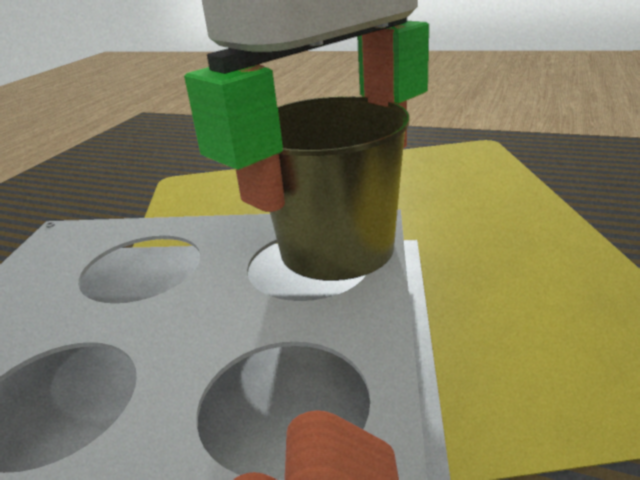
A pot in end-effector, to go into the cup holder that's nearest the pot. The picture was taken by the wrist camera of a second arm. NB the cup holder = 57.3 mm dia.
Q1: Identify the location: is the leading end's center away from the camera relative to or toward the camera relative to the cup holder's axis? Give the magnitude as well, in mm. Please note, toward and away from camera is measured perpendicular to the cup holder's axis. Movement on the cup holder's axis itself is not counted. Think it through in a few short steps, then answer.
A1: Leading end at [337, 247], cup holder at [308, 262]
Gap along the axis ≈ 0.2 mm
Pushed straight in, it lands at [337, 247]
Its miss has a component of 12.0 px away from the camera
Scale that way ≈ 1.15 px/mm
Offset = 12.0 / 1.15 = 10.4 mm
Final answer: Away, 10.4 mm
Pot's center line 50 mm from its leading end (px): [329, 149]
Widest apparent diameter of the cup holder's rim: 124 px
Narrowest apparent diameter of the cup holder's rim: 69 px
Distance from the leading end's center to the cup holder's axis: 17.4 mm
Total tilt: 0 degrees
